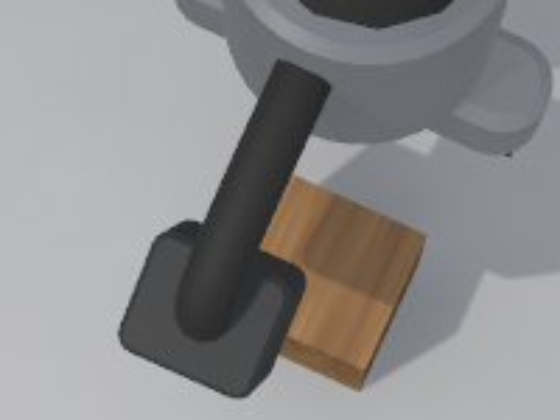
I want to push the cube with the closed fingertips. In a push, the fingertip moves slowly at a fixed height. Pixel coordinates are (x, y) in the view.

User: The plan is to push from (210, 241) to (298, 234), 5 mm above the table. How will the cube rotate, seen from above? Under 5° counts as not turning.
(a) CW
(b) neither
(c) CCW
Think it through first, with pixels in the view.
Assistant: In the view, it goes mostly right.
The center of mass is at (325, 285). Projected to the push's height, it's at (324, 296).
The push's line passes above the center of mass.
Pushing right, above the center of mass, turns it clockwise.
Answer: a
